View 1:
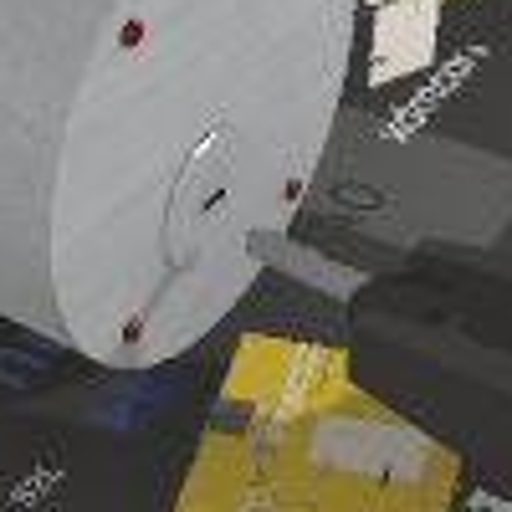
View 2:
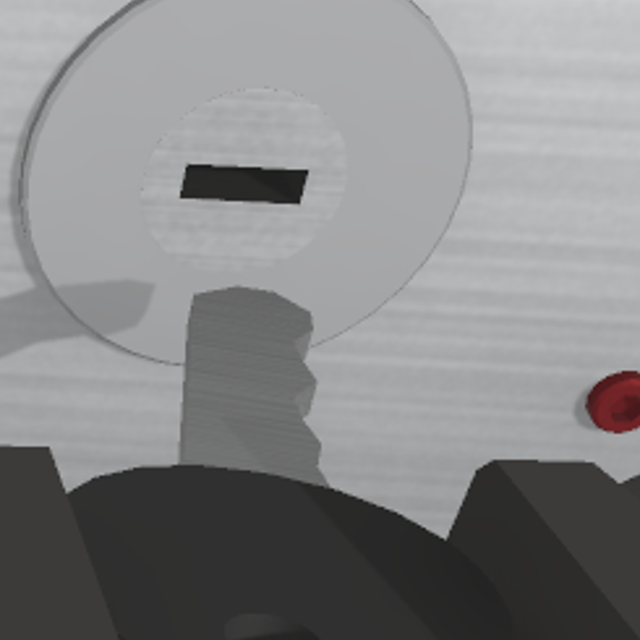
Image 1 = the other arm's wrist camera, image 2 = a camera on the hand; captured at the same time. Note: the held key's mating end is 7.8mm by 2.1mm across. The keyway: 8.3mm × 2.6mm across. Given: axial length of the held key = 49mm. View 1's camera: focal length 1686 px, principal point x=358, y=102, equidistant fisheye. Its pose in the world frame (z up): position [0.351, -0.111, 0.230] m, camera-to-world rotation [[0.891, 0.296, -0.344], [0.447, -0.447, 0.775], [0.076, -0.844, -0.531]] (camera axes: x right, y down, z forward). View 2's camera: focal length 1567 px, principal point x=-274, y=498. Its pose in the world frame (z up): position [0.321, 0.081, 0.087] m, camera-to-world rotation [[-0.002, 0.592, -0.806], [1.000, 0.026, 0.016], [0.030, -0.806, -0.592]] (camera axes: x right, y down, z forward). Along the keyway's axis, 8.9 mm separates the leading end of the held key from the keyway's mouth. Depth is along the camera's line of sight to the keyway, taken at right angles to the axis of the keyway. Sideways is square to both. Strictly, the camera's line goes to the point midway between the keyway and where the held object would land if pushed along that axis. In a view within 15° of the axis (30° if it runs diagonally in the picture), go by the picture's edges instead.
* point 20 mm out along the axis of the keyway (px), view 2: x=312, y=329
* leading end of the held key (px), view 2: x=251, y=303
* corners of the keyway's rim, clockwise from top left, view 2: x=186, y=163, x=308, y=170, x=299, y=204, x=179, y=197
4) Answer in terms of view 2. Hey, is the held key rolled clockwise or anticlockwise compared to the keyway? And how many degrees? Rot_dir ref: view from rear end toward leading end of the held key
clockwise, 1°
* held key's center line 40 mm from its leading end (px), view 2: x=263, y=605
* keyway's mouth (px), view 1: x=213, y=200
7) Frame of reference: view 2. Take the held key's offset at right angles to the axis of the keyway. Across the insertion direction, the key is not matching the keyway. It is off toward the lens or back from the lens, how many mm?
Back from the lens, 3.6 mm.
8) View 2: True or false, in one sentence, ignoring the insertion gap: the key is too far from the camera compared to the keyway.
True, it is too far from the camera.
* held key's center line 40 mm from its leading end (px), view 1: x=407, y=311
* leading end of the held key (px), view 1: x=250, y=235
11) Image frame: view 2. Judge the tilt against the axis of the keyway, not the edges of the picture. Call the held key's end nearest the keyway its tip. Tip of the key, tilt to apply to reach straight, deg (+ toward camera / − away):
14°
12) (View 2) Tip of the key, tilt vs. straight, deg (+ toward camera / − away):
-14°
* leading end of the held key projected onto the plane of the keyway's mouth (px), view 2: x=225, y=242
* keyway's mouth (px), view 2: x=243, y=184
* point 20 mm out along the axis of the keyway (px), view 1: x=301, y=237
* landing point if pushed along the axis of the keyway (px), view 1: x=211, y=219
